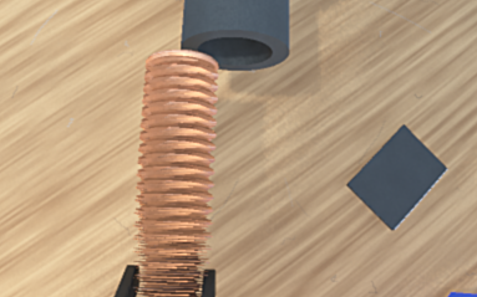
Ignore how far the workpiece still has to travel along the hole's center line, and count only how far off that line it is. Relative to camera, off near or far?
Near
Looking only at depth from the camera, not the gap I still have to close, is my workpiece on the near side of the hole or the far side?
It's on the near side.
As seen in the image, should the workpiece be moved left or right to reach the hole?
Right
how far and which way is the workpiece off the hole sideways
13.9 mm left
